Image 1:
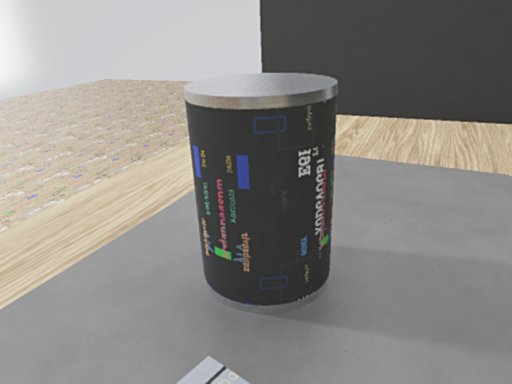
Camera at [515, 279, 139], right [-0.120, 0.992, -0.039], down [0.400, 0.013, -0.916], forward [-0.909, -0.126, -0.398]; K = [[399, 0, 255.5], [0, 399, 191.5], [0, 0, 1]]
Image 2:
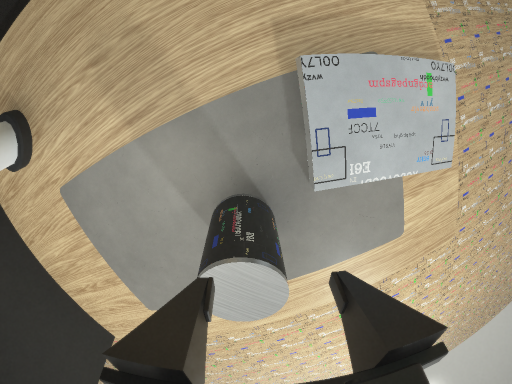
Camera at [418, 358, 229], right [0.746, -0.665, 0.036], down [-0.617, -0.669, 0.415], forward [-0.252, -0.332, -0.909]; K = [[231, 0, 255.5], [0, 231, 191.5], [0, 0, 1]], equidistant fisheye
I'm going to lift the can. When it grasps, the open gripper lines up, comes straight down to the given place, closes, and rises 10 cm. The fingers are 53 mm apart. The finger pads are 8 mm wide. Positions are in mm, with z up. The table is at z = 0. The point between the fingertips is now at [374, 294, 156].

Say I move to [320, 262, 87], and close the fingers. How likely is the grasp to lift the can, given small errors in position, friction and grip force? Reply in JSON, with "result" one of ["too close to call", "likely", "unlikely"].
{"result": "unlikely"}

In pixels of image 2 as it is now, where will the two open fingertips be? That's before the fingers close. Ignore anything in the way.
[208, 270] and [271, 269]
